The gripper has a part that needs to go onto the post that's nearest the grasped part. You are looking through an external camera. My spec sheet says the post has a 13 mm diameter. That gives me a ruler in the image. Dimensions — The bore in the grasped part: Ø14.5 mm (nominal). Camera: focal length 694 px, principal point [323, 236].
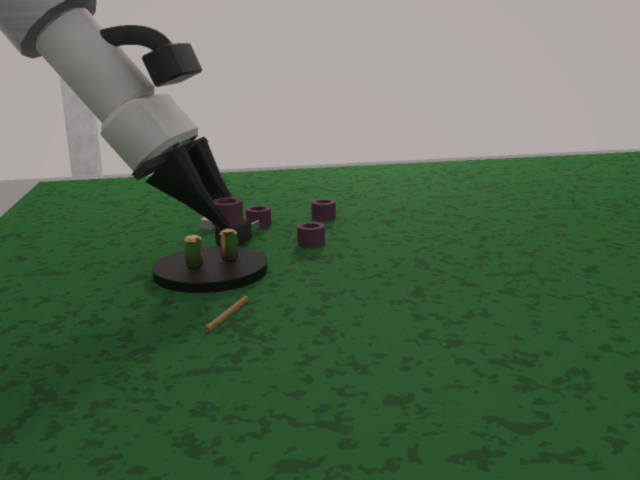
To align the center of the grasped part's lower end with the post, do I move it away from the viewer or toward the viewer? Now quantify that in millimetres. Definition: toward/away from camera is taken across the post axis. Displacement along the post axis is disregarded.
Can't tell exactly from this view: somewhere between 2.0 mm toward and 10.0 mm away. A closer look or another angle would help.

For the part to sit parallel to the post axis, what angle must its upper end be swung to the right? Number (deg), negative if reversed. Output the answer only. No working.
0.1
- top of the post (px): [228, 230]
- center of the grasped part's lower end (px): [228, 222]
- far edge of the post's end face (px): [228, 229]
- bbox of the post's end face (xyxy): [222, 229, 234, 232]
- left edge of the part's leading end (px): [212, 223]
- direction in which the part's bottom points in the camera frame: [0.02, 0.96, 0.29]
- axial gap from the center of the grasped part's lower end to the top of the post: 6.1 mm
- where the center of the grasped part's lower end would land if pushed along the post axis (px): [228, 230]
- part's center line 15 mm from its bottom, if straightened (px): [226, 203]
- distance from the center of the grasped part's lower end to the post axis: 0.5 mm
